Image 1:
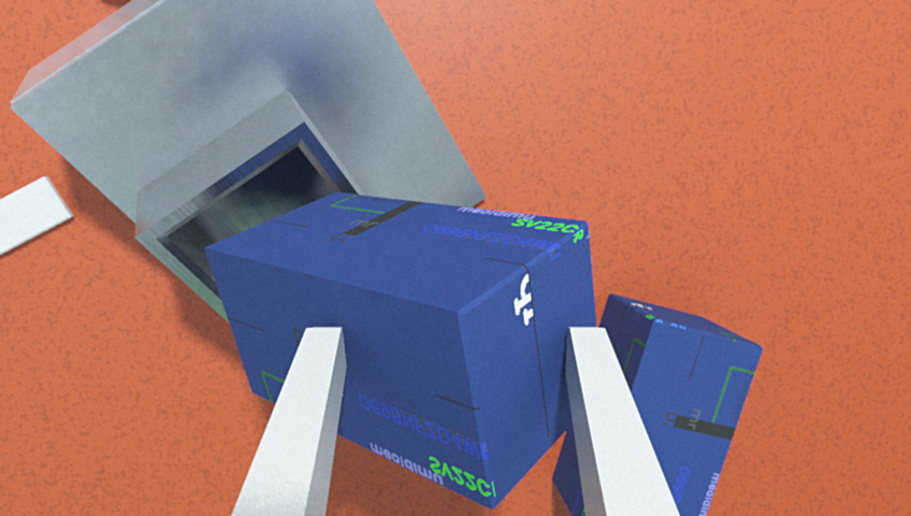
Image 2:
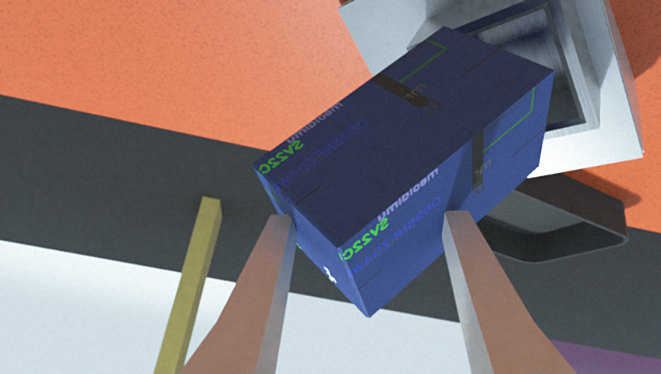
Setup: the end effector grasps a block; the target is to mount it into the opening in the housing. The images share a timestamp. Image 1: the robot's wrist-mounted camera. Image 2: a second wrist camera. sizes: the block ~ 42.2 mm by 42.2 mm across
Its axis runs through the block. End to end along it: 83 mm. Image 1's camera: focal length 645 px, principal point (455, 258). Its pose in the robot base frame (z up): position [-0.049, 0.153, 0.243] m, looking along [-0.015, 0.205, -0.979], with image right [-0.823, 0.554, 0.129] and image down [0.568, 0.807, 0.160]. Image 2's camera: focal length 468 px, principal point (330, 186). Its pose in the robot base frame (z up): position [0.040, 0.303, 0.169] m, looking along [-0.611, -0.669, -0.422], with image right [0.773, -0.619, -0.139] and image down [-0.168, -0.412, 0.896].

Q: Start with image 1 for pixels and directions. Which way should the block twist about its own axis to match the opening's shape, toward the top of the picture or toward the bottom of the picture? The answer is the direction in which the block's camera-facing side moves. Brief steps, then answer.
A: Across its tip, its midline runs from (274, 220) to (311, 351)
Matched to the opening, that would run from (247, 240) to (333, 330)
So it's rolled about 26° toward the top of the picture
So: Down
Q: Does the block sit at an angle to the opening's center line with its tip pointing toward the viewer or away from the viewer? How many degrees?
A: Away, 12 deg
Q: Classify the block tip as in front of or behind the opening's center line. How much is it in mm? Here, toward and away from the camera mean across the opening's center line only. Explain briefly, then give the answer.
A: Image 1: tip at (293, 288), opening at (281, 247)
Image 2: tip at (494, 96), opening at (499, 87)
Let g be the gap along the axis, d the offset away from image 1's camera, and s the offset to the right in image 1
s ≈ -0.1 mm
In image 1 it looks 11.8 mm out along the axis: 0.51 g + 0.86 d = 11.8
In image 2 it looks 3.4 mm out along the axis: 0.48 g - 0.86 d + 0.19 s = 3.4
Solving: g = 15.4 mm, d = 4.6 mm
So: Behind, 4.6 mm
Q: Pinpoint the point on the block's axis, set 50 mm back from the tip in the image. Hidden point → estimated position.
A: (424, 325)
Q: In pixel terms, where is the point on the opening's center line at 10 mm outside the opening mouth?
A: (287, 264)
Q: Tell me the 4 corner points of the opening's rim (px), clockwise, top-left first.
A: (166, 239), (299, 148), (381, 254), (266, 333)
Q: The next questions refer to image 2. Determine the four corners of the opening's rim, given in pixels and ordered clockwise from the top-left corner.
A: (424, 55), (543, 10), (579, 119), (466, 146)
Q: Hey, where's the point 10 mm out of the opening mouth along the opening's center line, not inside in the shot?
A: (495, 100)
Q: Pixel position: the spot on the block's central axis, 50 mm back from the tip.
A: (389, 180)
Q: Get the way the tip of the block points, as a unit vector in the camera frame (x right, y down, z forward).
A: [0.76, -0.59, 0.26]
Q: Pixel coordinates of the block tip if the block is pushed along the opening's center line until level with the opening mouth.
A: (500, 75)
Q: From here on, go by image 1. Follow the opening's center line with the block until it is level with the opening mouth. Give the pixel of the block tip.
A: (285, 260)
